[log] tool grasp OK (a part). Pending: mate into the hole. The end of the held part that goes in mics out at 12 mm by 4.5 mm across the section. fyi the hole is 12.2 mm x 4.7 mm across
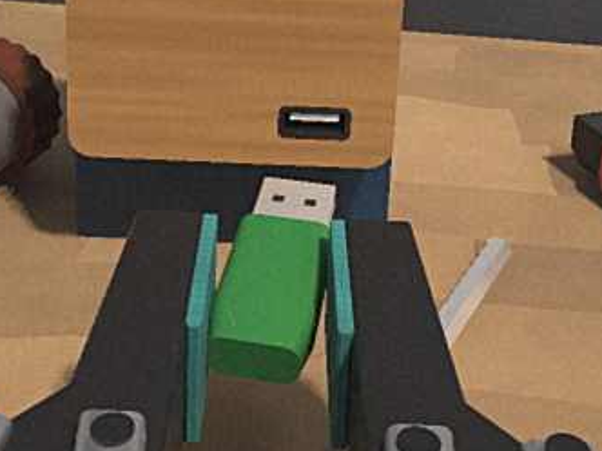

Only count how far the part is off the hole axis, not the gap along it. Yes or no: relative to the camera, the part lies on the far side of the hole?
No

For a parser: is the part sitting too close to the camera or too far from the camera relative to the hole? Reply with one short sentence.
It is too close to the camera.

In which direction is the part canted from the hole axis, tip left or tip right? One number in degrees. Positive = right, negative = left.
9.7

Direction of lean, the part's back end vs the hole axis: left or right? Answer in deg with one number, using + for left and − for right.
9.7
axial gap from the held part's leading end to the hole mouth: 32.2 mm

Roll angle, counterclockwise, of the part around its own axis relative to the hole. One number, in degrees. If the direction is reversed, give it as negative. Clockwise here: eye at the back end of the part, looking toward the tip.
-0.1

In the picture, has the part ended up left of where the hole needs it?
Yes
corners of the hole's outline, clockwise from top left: (284, 110), (345, 113), (344, 135), (283, 132)
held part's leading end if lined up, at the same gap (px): (318, 203)
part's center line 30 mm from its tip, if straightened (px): (300, 295)
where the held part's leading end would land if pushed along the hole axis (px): (298, 113)
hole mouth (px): (314, 123)

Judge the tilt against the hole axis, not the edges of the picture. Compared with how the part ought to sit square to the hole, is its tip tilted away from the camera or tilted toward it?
Toward it

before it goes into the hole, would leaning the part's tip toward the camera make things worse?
yes
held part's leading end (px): (299, 191)

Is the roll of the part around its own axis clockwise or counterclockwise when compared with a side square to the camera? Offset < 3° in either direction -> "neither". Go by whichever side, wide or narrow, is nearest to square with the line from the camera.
counterclockwise
